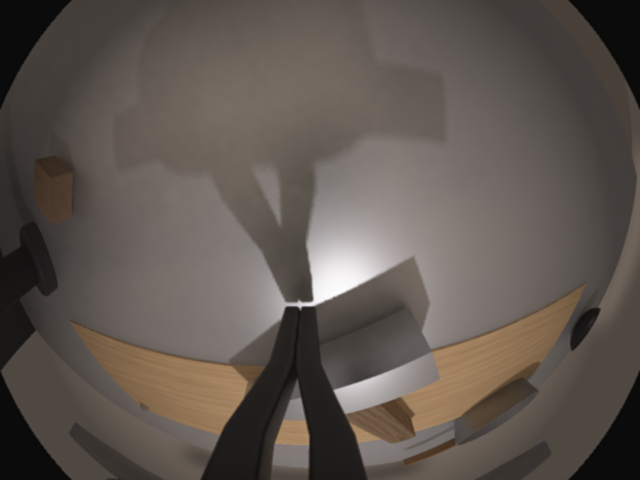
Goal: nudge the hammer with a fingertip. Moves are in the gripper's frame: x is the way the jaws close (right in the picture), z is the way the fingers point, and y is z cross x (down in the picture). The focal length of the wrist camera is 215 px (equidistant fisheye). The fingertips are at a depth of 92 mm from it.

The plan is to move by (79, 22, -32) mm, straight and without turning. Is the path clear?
No

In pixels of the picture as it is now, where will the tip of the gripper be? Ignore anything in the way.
(471, 376)

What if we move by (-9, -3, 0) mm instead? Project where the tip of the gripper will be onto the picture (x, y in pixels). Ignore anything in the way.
(280, 312)
